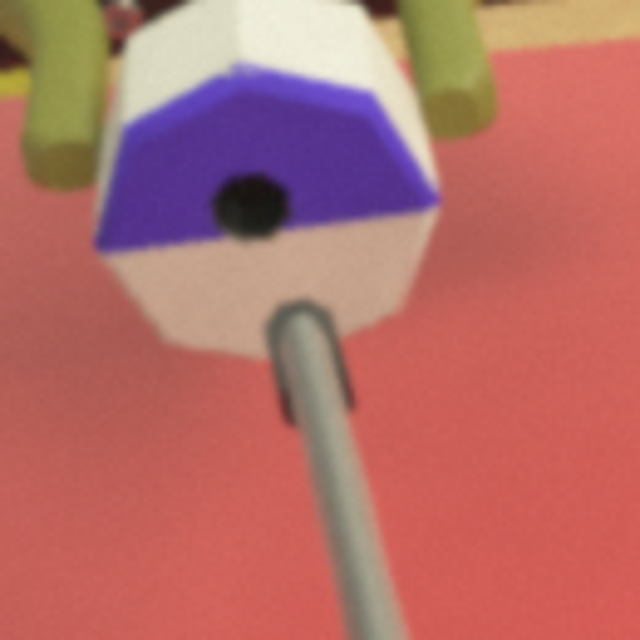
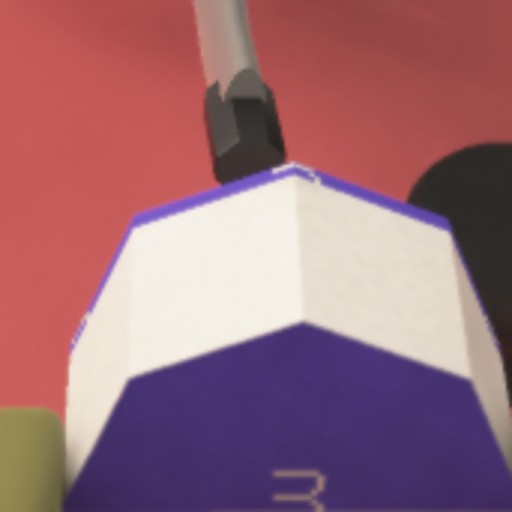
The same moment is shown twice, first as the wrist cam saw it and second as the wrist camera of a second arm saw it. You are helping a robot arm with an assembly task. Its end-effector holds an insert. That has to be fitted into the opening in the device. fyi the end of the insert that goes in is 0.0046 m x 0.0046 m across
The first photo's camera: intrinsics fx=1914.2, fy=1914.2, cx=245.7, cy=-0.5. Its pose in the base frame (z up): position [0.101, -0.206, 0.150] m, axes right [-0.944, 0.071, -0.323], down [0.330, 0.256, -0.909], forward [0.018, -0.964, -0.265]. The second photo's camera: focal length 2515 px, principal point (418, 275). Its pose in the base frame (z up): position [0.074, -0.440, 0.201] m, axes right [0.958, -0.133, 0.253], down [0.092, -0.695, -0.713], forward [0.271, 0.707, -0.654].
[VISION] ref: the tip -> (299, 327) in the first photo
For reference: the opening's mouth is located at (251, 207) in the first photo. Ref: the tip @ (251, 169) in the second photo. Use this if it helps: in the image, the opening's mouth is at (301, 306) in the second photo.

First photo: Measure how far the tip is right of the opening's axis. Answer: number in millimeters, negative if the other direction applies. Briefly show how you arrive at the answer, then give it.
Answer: Tip at (299, 327), opening at (251, 207)
Gap along the axis ≈ 15.4 mm
Pushed straight in, it lands at (288, 203)
Its miss has a component of 37.8 px right
Scale that way ≈ 13.96 px/mm
Offset = 37.8 / 13.96 = 2.7 mm
So: 2.7

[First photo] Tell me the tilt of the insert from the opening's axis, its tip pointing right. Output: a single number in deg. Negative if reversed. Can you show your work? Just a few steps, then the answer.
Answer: Tip at (299, 327)
20 mm back along its center line: (348, 528)
If it were straight, that would be at (317, 539)
The difference has a component of 32.0 px right
At about 18.24 px/mm, that's 32.0 / 18.24 = 1.8 mm
Its tail end leans asin(1.8 / 20) = 5° that way, so its tip points left
So: -5

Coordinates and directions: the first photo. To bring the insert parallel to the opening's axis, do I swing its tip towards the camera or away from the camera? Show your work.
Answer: If it were straight, the insert would be seen about 35° from end-on
It's seen about 34° from end-on
Its tail end leans 35 - 34 = 1° towards the camera, so its tip points away from the camera
So: Towards
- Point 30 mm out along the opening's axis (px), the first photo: (264, 480)
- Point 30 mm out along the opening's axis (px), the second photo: (286, 57)
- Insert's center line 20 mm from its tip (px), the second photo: (220, 15)
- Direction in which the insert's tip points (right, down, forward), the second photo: [0.16, 0.58, -0.80]
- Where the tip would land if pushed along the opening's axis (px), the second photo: (255, 306)
